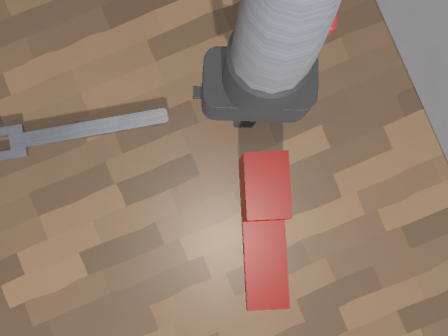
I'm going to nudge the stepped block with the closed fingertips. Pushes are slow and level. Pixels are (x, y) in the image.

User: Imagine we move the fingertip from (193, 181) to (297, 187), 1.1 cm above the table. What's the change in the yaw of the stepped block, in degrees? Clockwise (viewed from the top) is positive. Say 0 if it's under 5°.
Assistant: 51

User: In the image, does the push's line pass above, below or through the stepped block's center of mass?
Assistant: Above it
